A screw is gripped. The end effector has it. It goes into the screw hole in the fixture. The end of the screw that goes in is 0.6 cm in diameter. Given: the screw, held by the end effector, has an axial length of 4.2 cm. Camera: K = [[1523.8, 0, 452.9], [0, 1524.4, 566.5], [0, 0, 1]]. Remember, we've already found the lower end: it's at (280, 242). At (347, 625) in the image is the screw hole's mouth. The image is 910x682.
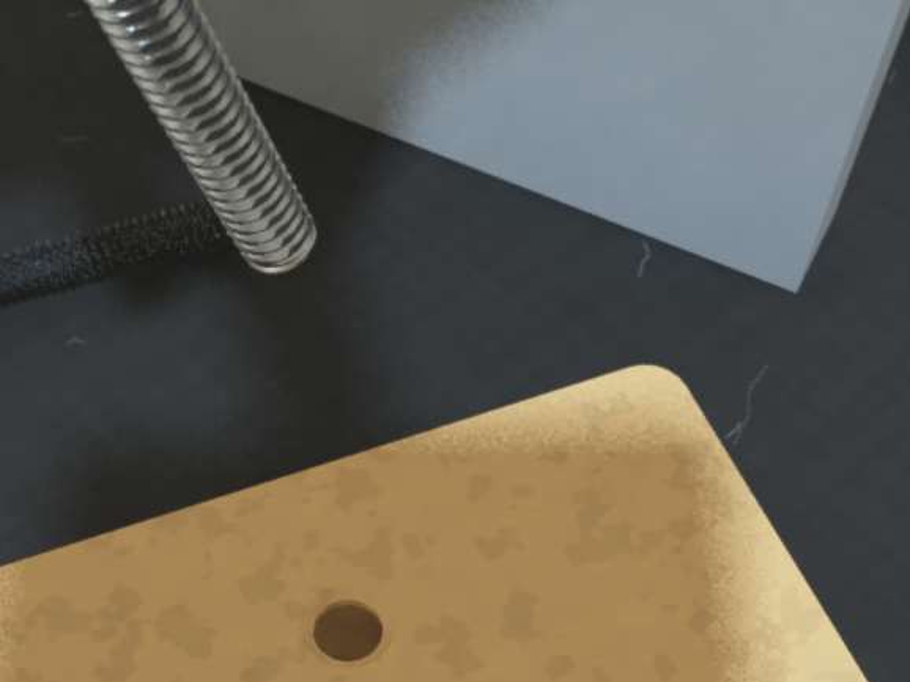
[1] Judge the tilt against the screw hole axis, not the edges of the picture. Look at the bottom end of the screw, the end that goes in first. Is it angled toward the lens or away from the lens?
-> away

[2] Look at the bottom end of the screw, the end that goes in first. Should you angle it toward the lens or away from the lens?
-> toward

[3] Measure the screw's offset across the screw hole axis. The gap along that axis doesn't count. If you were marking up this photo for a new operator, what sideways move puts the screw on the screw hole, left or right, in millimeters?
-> Right, 3.9 mm

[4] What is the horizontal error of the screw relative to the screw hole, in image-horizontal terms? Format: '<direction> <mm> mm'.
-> left 3.9 mm

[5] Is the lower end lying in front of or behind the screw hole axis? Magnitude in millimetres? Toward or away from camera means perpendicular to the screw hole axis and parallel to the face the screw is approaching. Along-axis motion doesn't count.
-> behind, 13.2 mm

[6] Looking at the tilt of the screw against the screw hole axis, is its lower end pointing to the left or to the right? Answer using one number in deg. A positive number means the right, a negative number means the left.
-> 17

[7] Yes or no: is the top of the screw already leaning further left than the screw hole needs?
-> yes
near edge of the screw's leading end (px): (282, 273)
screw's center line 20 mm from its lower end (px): (171, 52)
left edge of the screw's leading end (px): (244, 251)
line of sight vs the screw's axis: 42°
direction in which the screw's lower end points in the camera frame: [0.25, 0.42, 0.88]

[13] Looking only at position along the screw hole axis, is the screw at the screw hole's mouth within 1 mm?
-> no
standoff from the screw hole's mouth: 36.2 mm
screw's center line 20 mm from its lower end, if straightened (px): (265, 25)
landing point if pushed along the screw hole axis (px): (299, 506)
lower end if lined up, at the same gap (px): (341, 381)
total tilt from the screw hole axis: 18°
